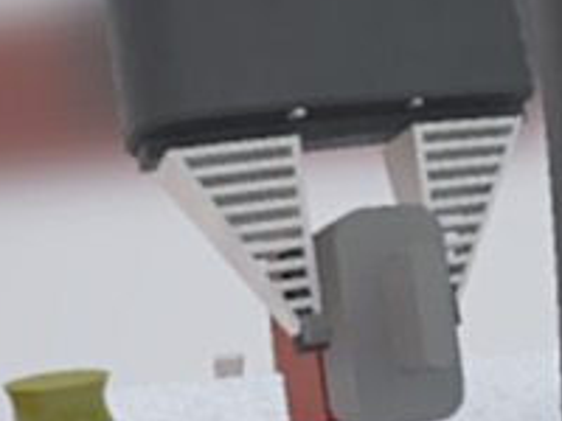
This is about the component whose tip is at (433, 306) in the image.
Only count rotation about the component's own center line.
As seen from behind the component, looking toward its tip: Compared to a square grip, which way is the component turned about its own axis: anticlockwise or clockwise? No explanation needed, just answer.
Anticlockwise
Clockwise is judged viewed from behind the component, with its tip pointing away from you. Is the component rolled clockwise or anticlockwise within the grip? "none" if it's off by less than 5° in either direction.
none
